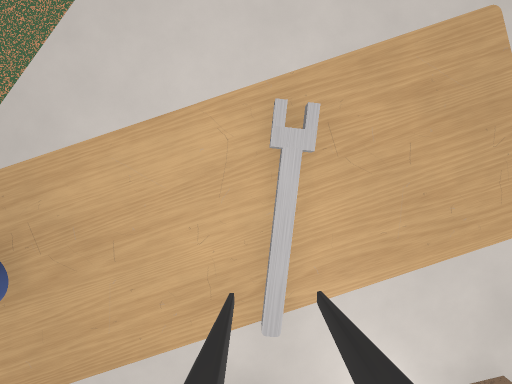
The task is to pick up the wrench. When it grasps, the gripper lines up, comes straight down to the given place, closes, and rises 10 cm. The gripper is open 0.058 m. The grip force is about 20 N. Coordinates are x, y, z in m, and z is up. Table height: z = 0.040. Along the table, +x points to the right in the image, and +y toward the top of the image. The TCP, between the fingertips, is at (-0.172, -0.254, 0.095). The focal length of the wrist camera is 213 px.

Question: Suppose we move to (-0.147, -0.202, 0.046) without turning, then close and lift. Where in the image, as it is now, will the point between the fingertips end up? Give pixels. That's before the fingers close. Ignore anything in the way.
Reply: (296, 212)

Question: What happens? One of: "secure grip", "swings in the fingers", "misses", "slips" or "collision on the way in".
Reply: secure grip

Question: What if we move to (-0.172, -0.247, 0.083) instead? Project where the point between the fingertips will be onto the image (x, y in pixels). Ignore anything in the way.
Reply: (273, 279)
